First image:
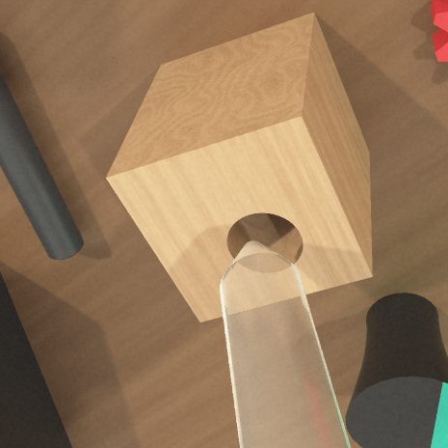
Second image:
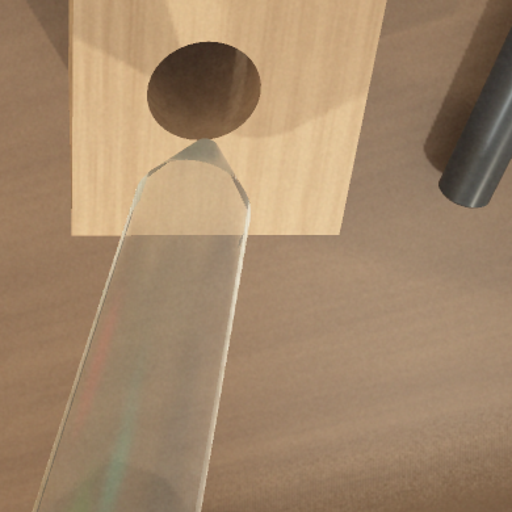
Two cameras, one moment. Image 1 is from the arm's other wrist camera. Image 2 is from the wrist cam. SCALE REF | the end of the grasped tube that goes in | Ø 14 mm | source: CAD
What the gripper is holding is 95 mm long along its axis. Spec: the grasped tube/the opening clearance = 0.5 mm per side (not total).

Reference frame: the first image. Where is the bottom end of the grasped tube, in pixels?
(252, 248)
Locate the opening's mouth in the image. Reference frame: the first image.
(265, 243)
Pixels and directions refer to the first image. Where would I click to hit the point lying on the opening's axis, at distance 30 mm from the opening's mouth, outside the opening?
(247, 356)
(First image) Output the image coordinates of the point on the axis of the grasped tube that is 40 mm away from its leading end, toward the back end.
(284, 397)
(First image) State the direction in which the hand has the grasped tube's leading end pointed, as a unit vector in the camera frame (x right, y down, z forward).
[-0.23, -0.50, 0.84]
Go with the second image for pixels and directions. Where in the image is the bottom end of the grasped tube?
(205, 149)
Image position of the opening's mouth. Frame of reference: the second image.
(203, 92)
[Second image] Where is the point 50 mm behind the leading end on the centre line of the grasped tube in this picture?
(131, 453)
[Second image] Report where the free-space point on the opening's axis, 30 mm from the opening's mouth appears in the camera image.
(236, 233)
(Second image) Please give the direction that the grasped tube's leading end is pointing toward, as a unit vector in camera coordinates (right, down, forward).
[0.25, -0.59, 0.77]
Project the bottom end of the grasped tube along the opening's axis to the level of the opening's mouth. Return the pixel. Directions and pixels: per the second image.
(199, 121)
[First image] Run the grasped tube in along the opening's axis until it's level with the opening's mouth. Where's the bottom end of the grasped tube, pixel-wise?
(256, 226)
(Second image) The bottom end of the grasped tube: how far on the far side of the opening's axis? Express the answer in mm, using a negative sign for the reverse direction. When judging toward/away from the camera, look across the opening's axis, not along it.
+4.3
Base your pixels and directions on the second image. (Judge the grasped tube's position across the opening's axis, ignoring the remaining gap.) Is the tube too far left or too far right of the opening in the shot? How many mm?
Left, 1.3 mm
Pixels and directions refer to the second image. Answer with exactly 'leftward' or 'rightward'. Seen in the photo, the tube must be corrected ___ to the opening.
rightward
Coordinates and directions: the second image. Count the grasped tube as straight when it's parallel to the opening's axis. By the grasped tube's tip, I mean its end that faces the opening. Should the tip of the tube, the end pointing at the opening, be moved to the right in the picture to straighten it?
No
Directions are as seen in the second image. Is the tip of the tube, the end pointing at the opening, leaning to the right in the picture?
Yes
